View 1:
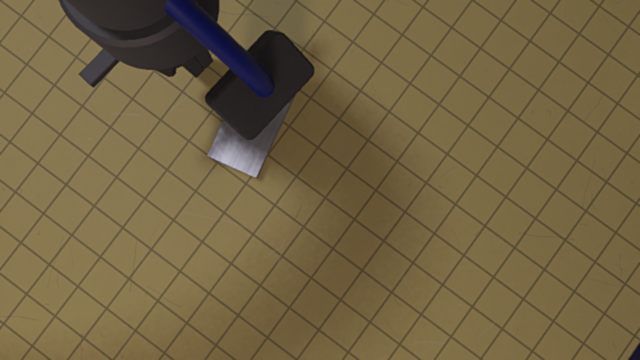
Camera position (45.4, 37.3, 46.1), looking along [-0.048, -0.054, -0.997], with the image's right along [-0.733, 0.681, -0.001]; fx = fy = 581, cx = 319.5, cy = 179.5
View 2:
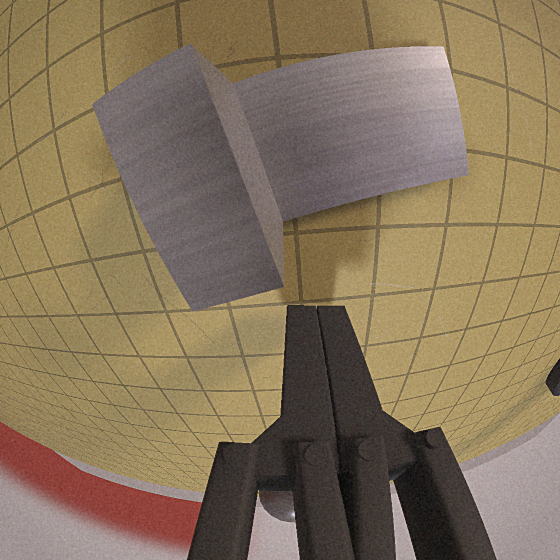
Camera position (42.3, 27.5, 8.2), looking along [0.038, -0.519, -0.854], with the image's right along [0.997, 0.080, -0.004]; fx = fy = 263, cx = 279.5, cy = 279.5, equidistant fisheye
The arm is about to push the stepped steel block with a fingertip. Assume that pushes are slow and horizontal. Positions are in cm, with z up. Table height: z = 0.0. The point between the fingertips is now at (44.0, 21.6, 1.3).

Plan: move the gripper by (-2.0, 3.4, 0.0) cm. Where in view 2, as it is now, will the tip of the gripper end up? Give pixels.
(260, 222)

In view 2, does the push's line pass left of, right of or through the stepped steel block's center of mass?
Left of it

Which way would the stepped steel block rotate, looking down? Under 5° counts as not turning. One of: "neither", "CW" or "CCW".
CW

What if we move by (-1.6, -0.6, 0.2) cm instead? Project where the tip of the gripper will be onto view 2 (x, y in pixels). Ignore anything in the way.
(266, 336)
